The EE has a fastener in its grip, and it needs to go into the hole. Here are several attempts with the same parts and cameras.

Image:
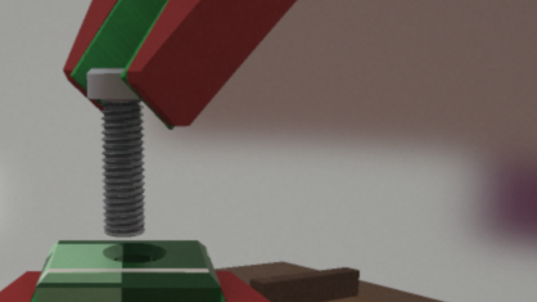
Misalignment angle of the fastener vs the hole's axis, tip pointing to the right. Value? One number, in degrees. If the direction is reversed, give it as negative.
+1
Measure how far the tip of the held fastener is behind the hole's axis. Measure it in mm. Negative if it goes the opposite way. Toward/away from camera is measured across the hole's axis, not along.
+3.4
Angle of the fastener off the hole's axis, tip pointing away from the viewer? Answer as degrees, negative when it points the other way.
-1
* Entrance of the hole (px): (134, 252)
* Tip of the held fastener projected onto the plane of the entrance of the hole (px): (124, 246)

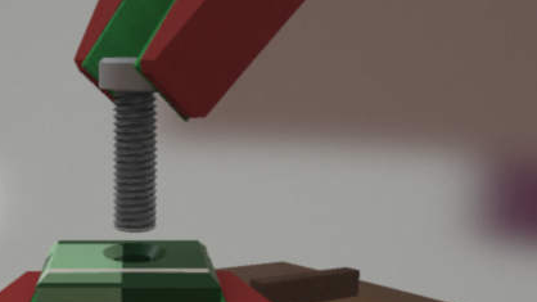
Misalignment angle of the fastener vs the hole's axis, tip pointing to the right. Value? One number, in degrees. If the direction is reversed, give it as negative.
0
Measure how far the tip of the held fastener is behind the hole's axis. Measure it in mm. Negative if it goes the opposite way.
0.0
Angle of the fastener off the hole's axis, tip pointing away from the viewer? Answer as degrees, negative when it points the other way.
0
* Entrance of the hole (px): (134, 252)
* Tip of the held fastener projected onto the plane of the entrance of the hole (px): (134, 252)

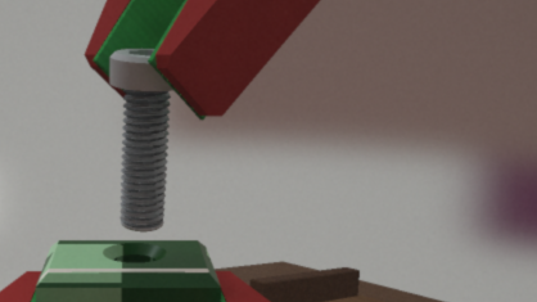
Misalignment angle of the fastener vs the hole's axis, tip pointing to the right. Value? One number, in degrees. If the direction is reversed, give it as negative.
-2
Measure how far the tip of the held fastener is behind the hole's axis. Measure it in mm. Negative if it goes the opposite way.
-1.7
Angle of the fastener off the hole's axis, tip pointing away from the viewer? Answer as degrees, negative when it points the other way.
+8
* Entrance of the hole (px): (134, 252)
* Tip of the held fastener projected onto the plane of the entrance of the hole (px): (141, 255)

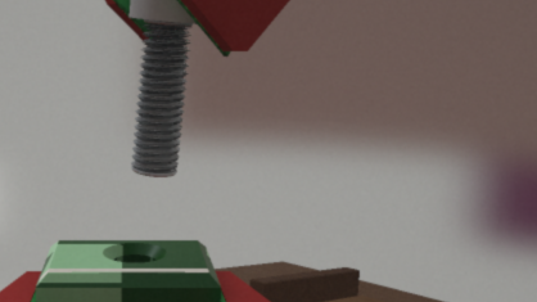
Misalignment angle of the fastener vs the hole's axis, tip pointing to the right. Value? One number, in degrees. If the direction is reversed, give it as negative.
-5
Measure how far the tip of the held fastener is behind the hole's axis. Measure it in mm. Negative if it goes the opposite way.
-6.2
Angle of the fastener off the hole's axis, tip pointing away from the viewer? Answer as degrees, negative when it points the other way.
+5
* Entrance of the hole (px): (134, 252)
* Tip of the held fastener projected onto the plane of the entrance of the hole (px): (152, 263)

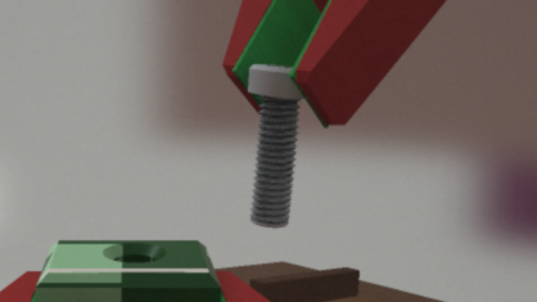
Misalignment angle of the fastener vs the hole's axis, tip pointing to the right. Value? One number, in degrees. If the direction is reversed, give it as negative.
-2
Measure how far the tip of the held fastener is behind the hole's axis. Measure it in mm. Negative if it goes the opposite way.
+10.6
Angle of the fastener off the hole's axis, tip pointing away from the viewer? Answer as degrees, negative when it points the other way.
+2
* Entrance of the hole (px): (134, 252)
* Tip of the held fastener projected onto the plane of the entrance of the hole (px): (267, 241)

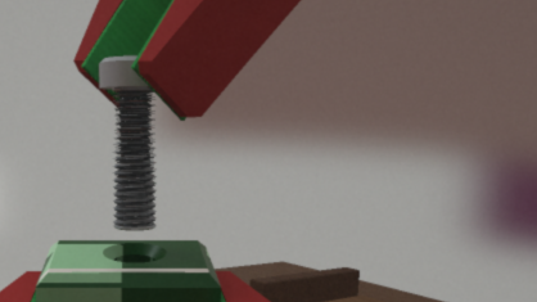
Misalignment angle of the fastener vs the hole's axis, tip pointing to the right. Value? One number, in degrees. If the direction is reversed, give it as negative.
0
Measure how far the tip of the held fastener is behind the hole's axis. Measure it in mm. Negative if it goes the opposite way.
+0.1
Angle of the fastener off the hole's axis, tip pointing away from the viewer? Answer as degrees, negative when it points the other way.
-6
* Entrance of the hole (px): (134, 252)
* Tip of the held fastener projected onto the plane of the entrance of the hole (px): (134, 252)

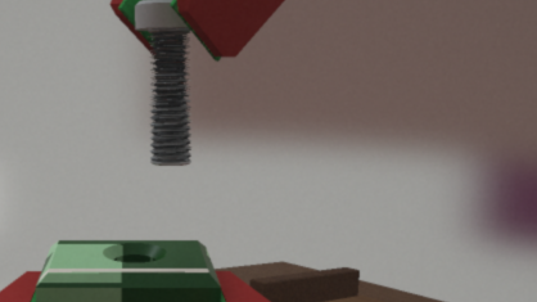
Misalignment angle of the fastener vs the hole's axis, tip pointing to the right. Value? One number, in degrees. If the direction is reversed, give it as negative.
+1
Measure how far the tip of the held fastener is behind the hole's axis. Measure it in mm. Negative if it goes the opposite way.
+7.3
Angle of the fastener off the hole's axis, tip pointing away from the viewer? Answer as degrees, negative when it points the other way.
-2
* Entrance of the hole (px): (134, 252)
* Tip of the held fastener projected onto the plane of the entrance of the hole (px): (169, 241)

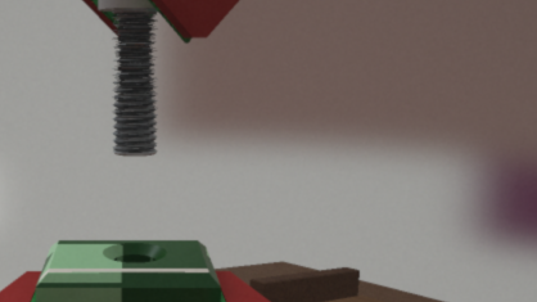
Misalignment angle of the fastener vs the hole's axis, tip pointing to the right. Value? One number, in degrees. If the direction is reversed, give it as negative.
0
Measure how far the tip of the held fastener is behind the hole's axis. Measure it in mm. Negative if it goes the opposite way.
0.0
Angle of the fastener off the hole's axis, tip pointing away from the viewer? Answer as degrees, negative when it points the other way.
0
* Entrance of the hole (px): (134, 252)
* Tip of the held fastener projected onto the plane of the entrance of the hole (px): (134, 252)
